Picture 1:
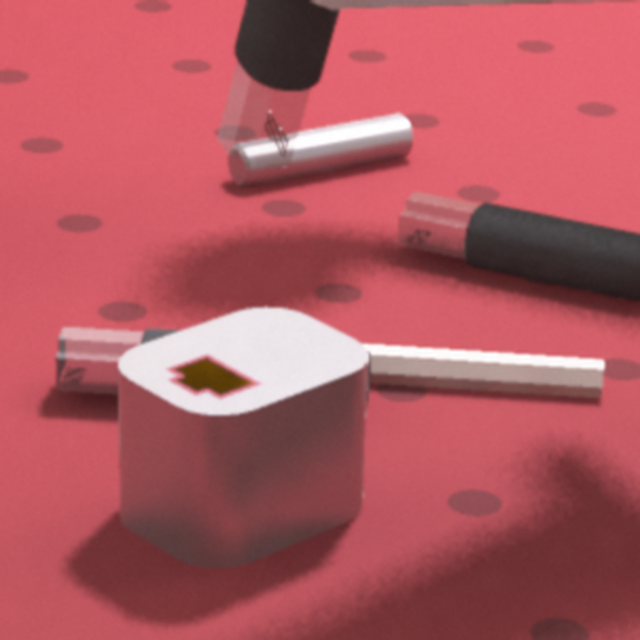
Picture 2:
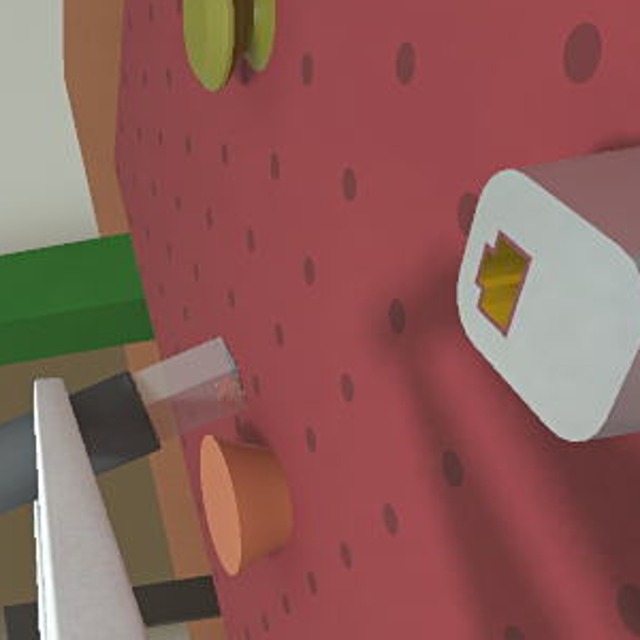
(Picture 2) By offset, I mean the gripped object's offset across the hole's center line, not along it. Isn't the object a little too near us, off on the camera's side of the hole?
No

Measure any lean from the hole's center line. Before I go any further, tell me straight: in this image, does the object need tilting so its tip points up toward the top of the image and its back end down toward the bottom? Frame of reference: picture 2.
No

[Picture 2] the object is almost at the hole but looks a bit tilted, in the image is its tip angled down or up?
its tip is angled up.

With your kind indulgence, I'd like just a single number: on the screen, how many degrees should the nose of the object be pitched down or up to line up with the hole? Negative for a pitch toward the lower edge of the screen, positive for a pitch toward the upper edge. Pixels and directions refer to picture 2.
-14°

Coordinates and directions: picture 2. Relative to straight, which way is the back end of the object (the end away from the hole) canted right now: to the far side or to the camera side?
Far side

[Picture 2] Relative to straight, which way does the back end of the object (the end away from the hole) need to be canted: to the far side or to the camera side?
Camera side

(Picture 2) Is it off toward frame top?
No

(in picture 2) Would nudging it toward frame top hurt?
No

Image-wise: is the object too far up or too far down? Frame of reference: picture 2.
Too far down
